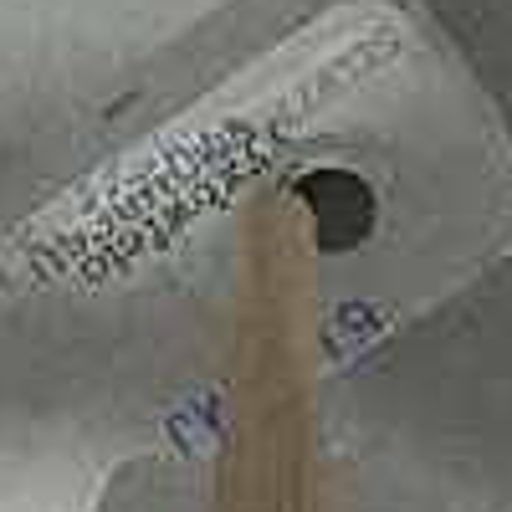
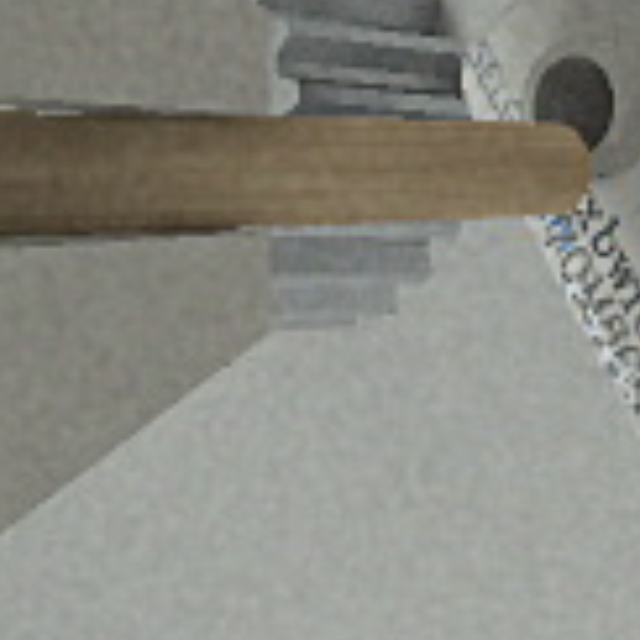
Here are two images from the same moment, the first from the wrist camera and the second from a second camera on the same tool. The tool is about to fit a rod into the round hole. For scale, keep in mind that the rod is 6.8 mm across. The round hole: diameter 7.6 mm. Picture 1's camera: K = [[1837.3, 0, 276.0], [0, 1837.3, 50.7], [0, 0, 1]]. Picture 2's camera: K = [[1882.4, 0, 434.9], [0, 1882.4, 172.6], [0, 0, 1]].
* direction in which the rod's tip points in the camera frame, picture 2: [0.64, -0.01, 0.77]

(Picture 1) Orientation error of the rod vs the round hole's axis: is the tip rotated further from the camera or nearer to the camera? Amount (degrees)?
2° nearer

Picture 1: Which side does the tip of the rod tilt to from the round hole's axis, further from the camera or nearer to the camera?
nearer
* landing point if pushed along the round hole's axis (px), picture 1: (271, 214)
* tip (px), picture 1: (272, 226)
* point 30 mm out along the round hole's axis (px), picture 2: (273, 76)
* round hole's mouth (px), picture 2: (572, 106)
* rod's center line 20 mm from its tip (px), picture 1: (271, 357)
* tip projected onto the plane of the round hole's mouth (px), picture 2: (572, 170)
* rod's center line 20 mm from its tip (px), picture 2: (368, 171)

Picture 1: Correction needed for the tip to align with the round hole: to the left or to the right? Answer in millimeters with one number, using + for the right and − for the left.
5

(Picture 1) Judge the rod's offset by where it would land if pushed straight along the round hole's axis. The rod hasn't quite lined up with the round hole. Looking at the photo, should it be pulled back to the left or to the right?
It should be pulled back to the right.
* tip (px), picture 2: (552, 169)

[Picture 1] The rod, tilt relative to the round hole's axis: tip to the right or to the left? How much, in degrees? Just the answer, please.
3° right

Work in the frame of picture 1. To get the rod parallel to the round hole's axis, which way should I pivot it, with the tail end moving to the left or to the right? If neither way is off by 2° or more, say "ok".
right
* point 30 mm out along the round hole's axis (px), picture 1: (362, 399)
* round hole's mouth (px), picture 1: (329, 211)
